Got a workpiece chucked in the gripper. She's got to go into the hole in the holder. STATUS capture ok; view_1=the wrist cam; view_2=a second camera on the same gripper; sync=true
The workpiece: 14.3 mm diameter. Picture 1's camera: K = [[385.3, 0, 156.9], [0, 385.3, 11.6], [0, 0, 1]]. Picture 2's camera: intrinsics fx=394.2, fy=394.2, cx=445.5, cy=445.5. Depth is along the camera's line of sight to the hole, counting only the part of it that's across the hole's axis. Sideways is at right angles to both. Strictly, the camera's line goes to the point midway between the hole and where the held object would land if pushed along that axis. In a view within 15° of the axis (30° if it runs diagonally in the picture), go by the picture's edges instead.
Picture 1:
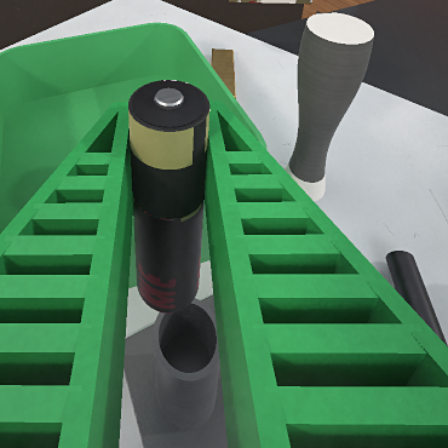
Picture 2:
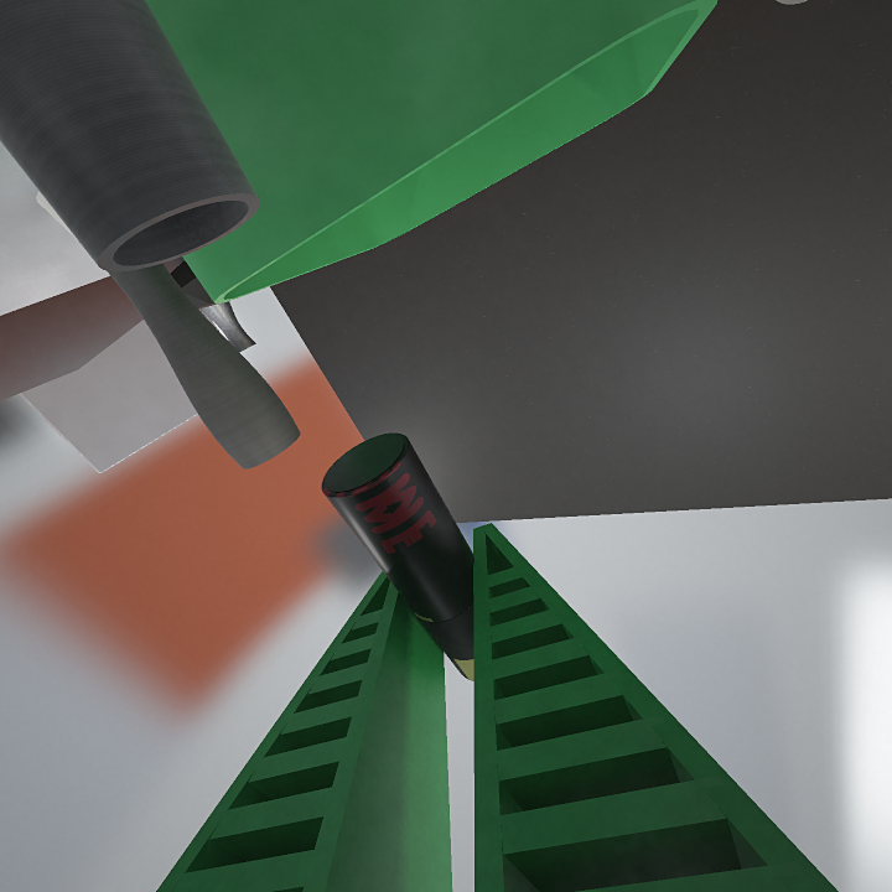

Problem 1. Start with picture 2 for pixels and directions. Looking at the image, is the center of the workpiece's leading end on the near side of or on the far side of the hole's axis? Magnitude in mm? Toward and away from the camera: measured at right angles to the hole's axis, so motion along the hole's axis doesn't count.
Near side, 4.9 mm
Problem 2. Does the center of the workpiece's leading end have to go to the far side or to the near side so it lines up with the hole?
Far side
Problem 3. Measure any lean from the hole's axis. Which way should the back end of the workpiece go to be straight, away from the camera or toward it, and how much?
Toward the camera, 4 degrees.
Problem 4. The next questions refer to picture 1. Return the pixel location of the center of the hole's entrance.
[187, 335]
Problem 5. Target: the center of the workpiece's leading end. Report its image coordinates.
[167, 279]
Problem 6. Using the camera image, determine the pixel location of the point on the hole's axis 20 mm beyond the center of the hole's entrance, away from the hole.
[188, 297]
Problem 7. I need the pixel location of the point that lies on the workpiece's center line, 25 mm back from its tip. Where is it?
[168, 202]
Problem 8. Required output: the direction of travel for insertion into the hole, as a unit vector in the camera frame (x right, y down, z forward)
[0.02, 0.88, 0.48]
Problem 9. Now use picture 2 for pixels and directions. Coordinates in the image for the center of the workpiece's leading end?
[363, 460]
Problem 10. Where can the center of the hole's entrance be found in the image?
[185, 234]
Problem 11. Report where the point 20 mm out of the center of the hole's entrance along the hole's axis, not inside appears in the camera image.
[285, 383]
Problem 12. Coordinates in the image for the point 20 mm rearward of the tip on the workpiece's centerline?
[423, 551]
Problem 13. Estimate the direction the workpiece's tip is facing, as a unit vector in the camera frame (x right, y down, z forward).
[-0.40, -0.78, -0.48]
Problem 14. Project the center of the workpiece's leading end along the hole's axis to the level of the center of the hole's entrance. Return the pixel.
[205, 211]
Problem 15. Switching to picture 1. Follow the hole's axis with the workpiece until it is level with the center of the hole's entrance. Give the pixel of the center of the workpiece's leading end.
[169, 348]
